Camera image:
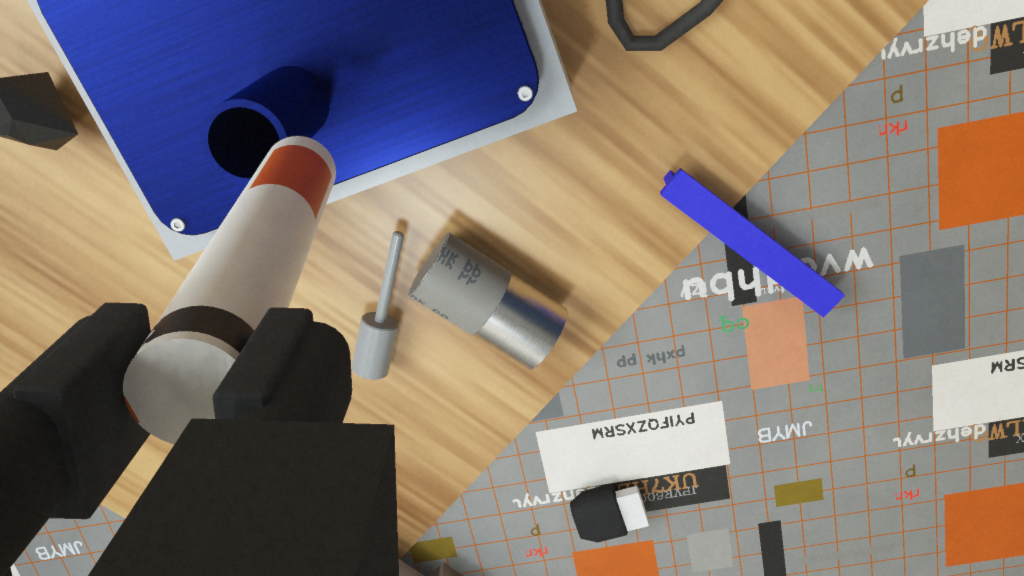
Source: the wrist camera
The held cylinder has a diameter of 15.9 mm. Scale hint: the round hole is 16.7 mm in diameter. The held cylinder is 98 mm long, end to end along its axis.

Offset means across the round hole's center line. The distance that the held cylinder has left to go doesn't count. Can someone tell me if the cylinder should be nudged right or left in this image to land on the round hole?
It should be nudged left.
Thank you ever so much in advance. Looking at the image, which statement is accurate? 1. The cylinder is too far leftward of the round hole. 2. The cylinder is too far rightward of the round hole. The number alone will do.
2
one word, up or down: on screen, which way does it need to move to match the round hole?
up
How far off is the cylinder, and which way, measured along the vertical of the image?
5 mm toward the bottom
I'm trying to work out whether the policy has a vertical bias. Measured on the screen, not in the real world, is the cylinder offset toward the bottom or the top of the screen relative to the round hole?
Bottom
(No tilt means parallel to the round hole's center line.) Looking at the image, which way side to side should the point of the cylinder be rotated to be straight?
Right
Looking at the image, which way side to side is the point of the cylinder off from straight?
Left
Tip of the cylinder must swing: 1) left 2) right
2
